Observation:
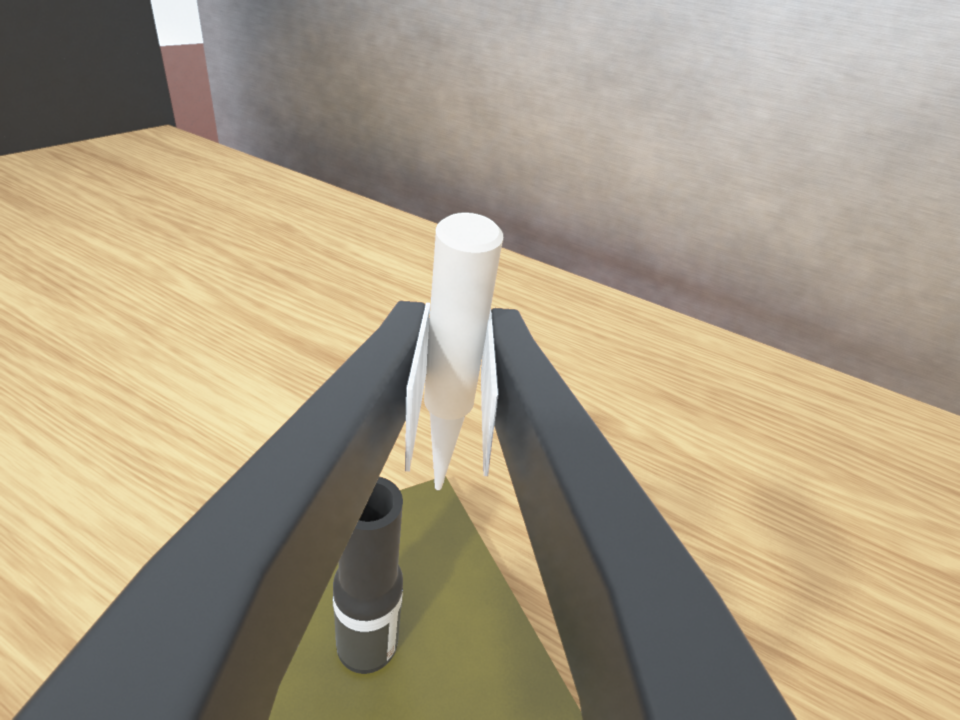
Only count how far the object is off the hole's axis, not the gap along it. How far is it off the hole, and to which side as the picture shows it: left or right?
21.5 mm to the right

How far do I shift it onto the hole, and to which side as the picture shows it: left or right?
21.5 mm to the left

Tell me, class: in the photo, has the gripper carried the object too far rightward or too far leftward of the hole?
It has carried it too far rightward.

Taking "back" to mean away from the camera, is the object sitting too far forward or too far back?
too far forward

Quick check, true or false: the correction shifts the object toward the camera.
False

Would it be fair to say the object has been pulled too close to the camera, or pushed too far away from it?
pulled

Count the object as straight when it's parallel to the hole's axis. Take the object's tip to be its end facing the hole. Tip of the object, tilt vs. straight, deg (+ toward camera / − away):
-7°

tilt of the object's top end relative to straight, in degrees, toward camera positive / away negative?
+7°
